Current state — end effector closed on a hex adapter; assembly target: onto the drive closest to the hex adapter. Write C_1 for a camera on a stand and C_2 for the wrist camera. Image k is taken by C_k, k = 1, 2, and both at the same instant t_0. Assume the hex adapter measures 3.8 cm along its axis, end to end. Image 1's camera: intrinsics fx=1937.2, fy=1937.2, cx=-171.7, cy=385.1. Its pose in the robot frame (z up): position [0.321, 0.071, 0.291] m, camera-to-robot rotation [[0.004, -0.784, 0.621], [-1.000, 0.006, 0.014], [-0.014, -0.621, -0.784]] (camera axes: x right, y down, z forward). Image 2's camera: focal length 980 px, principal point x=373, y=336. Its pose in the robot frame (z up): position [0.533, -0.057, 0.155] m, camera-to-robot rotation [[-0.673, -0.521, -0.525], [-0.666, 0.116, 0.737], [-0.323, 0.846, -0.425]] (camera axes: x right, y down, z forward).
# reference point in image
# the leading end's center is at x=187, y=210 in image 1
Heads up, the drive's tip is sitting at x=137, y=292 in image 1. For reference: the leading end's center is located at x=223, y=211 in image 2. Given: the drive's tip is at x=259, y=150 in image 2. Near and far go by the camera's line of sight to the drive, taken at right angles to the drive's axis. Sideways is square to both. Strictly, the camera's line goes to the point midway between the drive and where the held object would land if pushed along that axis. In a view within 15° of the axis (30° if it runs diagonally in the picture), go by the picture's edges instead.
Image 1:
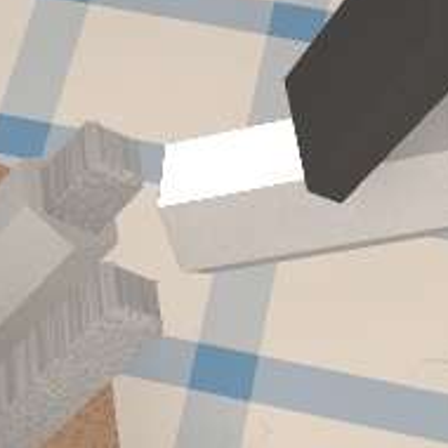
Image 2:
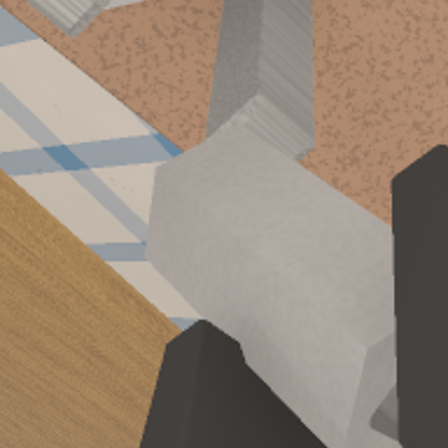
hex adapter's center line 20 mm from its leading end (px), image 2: x=322, y=294
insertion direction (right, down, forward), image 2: [-0.06, -0.67, 0.74]
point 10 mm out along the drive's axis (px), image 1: x=182, y=248
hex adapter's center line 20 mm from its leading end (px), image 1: x=334, y=182
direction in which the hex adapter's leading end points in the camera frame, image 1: [-0.82, 0.13, 0.56]
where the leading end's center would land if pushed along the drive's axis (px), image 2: x=230, y=142
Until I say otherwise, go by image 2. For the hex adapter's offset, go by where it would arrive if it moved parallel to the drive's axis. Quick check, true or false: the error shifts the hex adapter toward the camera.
True
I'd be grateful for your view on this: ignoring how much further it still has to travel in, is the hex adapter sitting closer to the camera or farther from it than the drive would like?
closer
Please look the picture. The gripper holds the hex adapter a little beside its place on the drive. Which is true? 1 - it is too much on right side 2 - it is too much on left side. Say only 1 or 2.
2
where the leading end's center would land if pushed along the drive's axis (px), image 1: x=125, y=271
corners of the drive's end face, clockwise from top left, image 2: x=210, y=150, x=257, y=107, x=307, y=151, x=260, y=191
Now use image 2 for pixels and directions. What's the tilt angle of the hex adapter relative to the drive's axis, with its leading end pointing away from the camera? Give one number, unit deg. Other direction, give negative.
13
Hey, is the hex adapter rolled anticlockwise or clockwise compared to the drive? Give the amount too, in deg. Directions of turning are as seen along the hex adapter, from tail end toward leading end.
0°
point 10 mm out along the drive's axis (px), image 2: x=256, y=200
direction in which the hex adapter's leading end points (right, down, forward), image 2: [-0.55, -0.46, 0.69]
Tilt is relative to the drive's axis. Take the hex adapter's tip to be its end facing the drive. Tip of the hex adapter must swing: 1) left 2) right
2
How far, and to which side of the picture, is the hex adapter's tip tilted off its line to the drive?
29° to the left
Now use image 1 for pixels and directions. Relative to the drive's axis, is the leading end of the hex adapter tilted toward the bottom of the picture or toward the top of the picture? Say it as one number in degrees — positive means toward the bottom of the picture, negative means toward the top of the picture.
-31
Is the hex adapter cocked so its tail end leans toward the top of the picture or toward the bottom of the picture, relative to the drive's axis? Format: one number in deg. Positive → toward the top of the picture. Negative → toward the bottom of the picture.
-31
